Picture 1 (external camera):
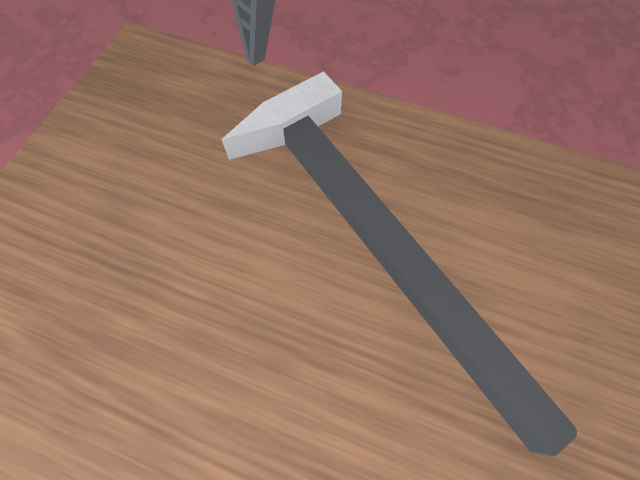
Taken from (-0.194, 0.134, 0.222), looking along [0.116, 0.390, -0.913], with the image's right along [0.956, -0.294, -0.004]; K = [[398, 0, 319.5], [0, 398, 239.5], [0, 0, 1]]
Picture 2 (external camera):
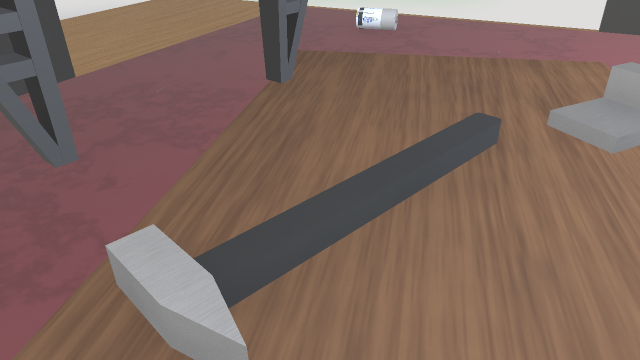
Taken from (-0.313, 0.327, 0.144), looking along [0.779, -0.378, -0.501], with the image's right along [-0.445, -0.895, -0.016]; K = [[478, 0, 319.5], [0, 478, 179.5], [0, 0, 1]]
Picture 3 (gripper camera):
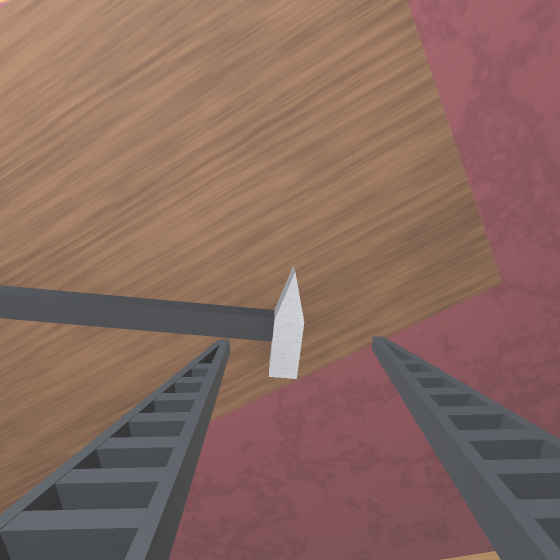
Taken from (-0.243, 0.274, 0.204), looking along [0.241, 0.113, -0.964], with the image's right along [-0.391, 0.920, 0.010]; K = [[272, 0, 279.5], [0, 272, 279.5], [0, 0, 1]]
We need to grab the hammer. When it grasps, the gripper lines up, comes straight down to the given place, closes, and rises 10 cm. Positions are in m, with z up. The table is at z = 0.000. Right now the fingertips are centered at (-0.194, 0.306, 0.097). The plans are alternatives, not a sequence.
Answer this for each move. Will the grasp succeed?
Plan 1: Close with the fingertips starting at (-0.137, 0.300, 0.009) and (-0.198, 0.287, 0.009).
Yes.
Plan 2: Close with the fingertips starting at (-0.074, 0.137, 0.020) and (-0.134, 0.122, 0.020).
No.
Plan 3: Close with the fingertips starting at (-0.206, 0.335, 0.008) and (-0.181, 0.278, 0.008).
Yes.
